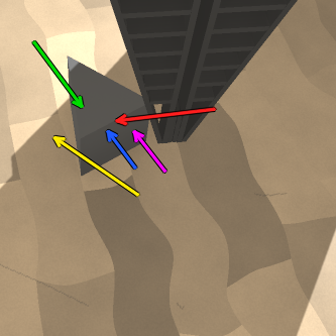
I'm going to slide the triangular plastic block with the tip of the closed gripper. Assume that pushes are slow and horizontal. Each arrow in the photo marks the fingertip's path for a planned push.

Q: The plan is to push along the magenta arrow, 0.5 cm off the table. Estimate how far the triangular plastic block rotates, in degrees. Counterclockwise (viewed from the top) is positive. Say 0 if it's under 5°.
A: 25
